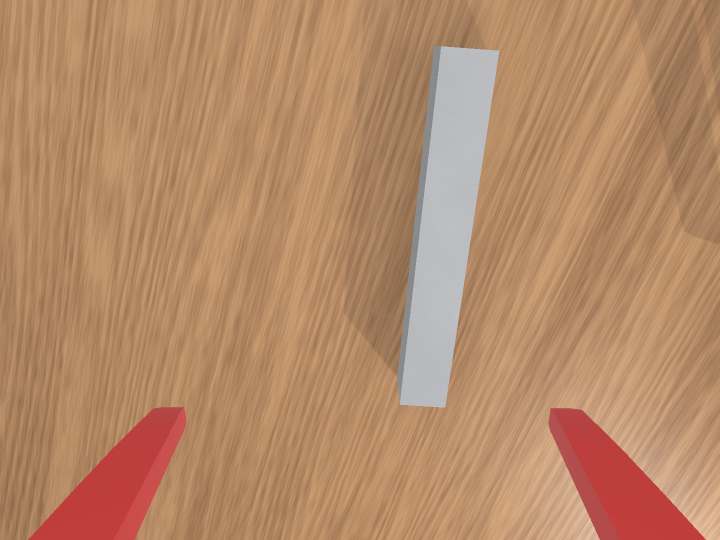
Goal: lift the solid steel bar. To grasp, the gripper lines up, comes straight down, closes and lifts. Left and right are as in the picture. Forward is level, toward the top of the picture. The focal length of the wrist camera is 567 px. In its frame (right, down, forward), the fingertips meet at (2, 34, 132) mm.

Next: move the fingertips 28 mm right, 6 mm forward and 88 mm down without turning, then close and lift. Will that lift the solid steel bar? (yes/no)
yes
